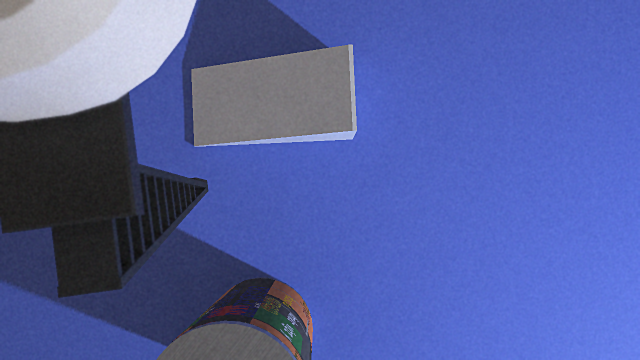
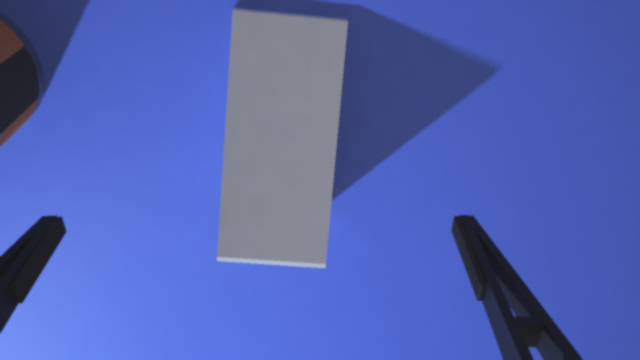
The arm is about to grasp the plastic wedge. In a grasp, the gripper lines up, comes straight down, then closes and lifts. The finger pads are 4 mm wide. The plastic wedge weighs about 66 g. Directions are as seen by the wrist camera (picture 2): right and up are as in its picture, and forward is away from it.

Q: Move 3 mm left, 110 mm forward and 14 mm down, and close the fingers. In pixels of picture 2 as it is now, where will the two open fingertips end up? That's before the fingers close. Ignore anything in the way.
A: [183, 236] and [380, 235]

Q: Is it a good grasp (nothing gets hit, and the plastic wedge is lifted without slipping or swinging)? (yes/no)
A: no

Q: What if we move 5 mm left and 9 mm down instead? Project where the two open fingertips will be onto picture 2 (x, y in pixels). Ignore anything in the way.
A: [39, 267] and [427, 266]

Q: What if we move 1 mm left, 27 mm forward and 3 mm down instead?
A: [110, 228] and [423, 228]

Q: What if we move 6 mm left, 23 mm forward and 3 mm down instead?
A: [82, 228] and [405, 227]

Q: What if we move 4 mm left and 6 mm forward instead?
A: [60, 221] and [429, 220]
